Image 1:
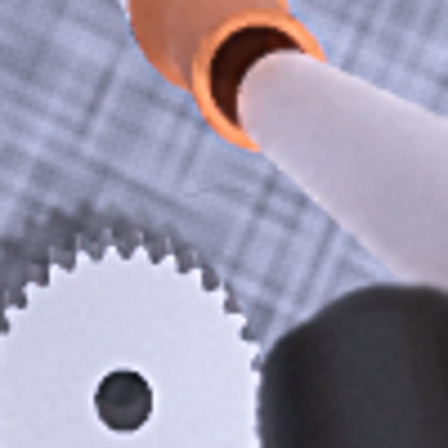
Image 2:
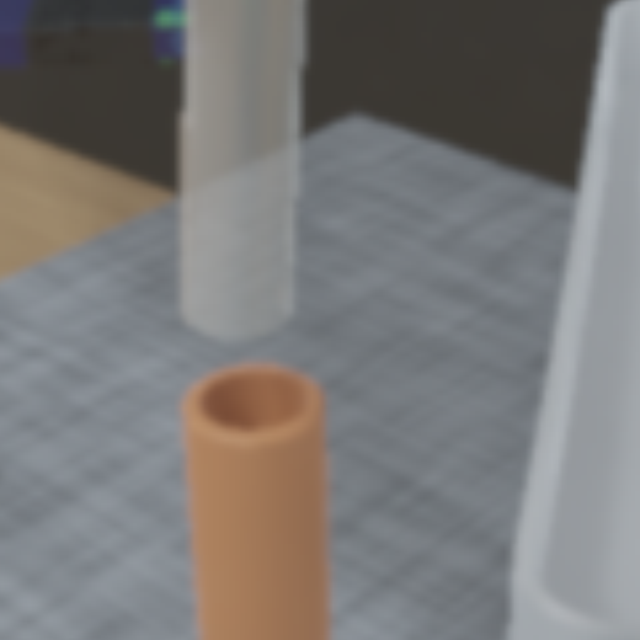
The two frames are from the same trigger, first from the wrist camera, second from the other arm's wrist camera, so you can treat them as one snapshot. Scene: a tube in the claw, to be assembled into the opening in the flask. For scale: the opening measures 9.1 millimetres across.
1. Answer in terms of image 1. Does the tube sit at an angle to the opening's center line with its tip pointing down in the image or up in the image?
down

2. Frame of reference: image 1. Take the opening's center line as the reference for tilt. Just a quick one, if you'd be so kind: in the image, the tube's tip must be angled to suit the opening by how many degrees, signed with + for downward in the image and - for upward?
-4.4°
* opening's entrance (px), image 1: (260, 79)
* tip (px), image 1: (289, 105)
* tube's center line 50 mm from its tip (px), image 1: (413, 188)
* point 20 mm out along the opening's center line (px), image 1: (292, 122)
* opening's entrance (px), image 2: (253, 400)
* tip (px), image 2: (236, 310)
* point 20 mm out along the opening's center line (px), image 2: (242, 181)
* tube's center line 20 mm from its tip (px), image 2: (242, 80)
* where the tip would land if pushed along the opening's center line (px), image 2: (241, 406)
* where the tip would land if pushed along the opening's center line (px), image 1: (274, 86)

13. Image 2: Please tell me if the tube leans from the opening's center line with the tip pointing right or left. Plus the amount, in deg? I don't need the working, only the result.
left, 4.0 degrees
